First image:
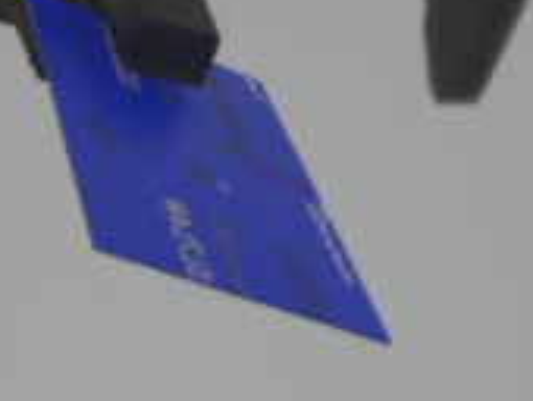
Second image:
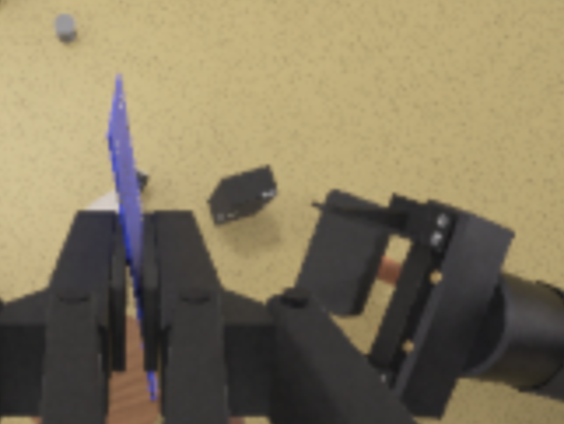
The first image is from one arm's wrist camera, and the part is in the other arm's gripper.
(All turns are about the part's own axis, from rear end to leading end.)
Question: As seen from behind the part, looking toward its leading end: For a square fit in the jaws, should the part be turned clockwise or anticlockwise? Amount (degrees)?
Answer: Clockwise, 9°
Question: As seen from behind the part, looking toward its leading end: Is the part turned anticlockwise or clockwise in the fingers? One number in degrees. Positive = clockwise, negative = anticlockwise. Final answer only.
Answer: -9
